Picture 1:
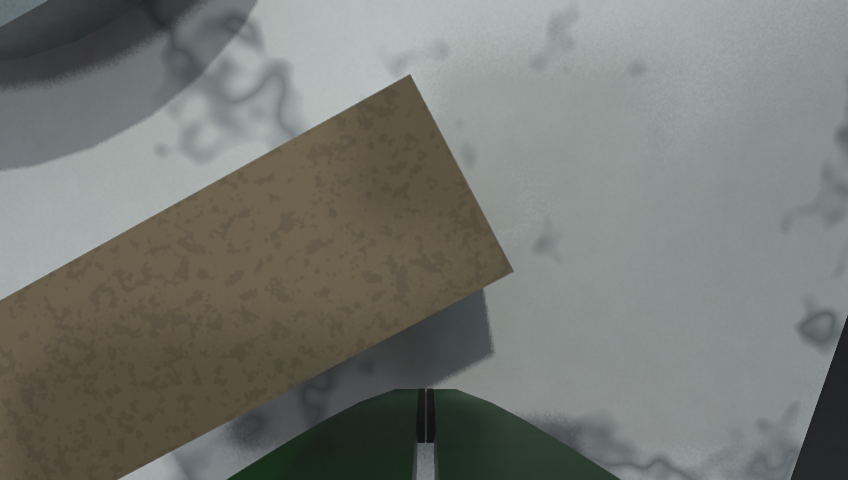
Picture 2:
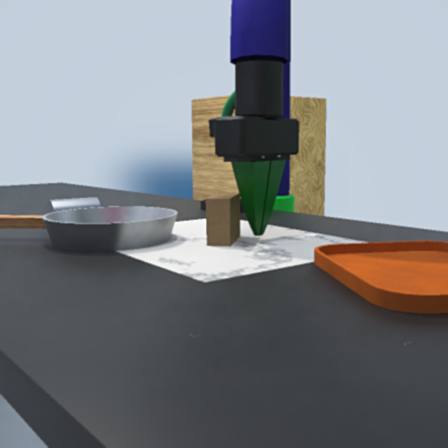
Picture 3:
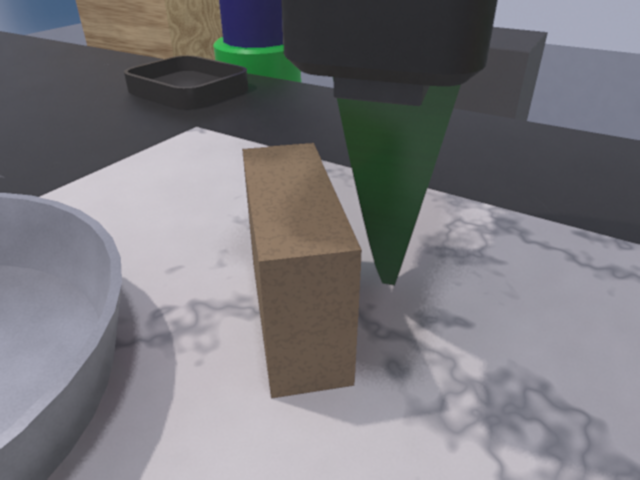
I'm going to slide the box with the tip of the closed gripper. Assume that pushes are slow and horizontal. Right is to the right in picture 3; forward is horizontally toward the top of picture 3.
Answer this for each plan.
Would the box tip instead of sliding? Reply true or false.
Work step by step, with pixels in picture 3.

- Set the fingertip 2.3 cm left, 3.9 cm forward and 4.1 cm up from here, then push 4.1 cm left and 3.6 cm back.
Center of mass: (294, 258)
Path: (336, 149) to (233, 188)
The push is 4.7 cm up, and the edge of the base is 2.8 cm past the center of mass.
Tipping takes table friction over about 0.6, and most tables have less.
Answer: false
